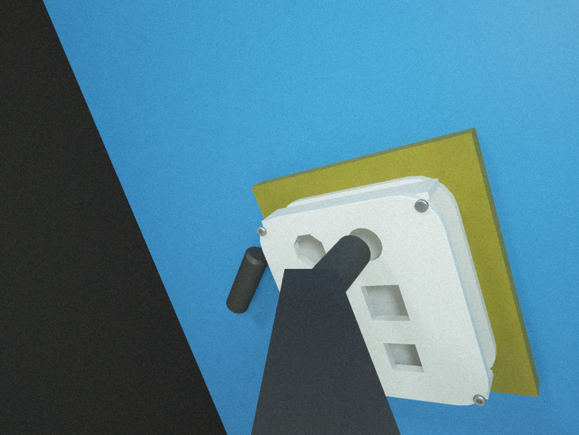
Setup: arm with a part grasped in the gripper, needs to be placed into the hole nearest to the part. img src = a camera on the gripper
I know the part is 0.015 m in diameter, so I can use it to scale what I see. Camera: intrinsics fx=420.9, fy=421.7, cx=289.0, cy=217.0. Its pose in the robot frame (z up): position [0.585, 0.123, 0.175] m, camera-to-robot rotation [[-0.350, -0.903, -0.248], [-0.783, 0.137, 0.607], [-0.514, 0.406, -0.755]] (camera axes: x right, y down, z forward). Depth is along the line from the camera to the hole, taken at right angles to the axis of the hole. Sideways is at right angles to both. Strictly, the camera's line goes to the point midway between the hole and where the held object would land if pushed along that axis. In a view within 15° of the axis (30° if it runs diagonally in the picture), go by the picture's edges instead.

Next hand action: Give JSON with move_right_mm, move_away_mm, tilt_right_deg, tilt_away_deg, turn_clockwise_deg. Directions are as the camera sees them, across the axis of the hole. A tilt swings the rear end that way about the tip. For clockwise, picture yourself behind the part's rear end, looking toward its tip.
{"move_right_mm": 1.7, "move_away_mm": -2.0, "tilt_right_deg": 0, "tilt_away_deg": 0, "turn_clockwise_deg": 0}
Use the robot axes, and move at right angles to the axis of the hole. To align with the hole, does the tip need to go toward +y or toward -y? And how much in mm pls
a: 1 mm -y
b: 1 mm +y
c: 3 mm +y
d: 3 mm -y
d
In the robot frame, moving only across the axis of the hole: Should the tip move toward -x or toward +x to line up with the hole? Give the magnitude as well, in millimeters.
0 mm
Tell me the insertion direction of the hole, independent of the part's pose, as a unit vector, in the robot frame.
[0.00, 0.00, -1.00]
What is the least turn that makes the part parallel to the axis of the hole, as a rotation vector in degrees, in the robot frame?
[0, 0, 0]
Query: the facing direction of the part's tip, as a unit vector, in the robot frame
[0.00, 0.00, -1.00]
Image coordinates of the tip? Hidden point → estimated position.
(355, 249)
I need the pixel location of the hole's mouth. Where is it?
(364, 244)
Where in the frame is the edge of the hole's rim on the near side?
(374, 233)
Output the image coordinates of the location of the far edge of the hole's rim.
(355, 255)
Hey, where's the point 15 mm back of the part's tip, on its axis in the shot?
(340, 267)
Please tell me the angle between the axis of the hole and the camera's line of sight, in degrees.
36°
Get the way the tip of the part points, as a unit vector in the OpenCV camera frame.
[0.51, -0.41, 0.76]
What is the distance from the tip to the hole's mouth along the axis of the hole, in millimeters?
4 mm
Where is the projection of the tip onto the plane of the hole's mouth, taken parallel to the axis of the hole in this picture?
(358, 245)
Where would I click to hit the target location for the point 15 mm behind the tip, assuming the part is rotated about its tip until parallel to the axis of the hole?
(340, 267)
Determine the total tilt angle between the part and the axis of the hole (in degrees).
0°
